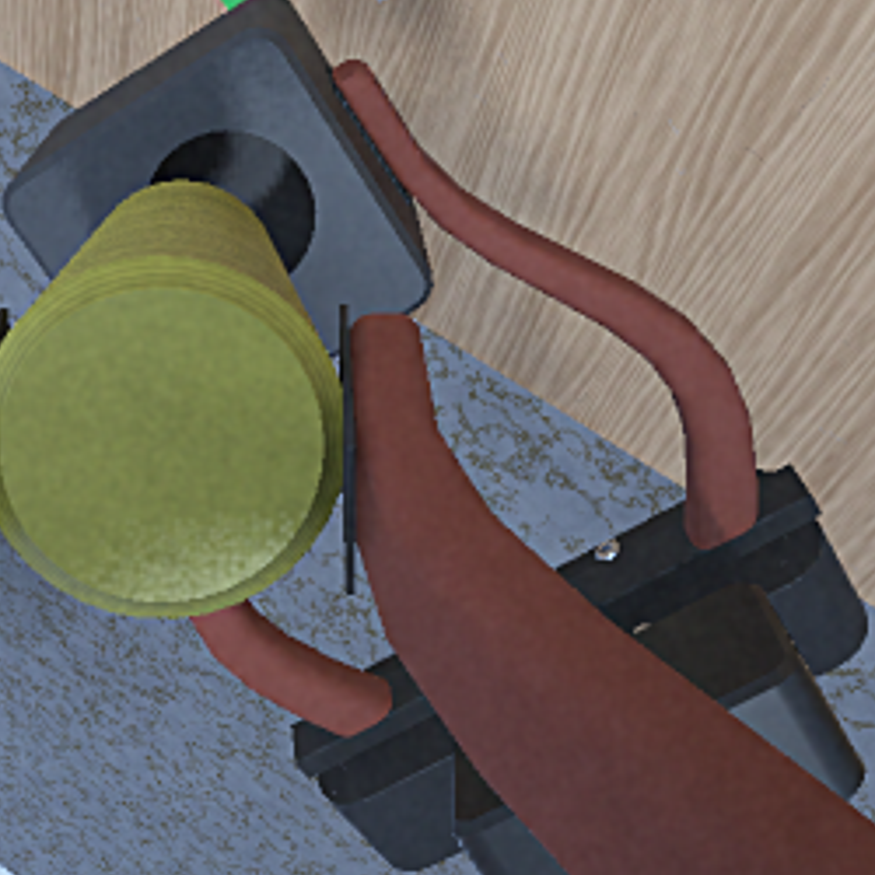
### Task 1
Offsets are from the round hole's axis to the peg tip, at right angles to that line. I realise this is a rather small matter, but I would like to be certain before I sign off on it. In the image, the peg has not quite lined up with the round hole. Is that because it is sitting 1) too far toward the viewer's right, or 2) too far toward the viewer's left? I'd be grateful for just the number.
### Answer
2

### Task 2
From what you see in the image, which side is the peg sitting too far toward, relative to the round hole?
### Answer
The left

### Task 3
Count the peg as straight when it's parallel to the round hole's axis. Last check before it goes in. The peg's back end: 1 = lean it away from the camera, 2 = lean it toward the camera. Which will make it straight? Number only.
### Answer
1

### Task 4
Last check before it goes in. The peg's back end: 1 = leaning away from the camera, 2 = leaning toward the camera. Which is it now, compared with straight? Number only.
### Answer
2

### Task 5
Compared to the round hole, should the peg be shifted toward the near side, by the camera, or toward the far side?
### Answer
Toward the near side, 3.1 mm.
